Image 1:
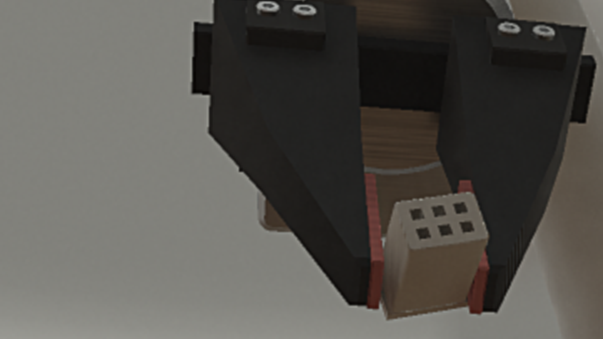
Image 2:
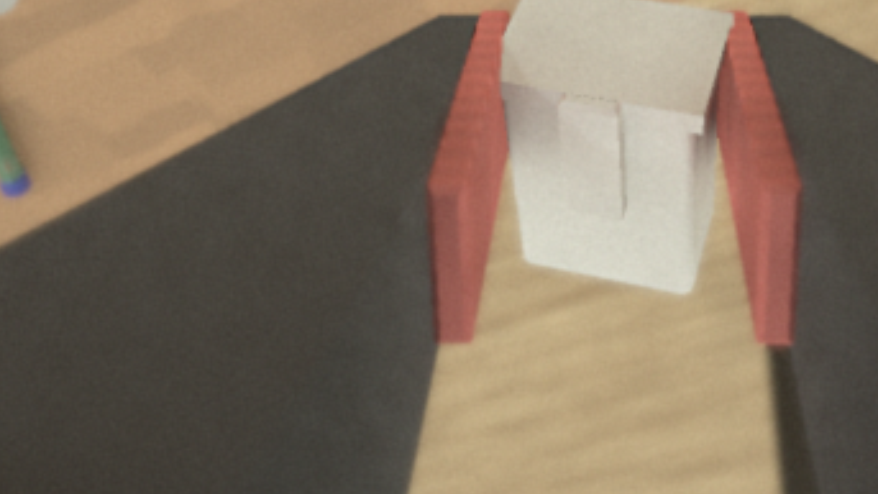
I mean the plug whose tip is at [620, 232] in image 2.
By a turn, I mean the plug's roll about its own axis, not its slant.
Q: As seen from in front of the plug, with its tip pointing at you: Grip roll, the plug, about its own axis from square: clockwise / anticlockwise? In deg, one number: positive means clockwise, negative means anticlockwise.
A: -15
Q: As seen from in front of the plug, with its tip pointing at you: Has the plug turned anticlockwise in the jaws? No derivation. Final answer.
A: yes
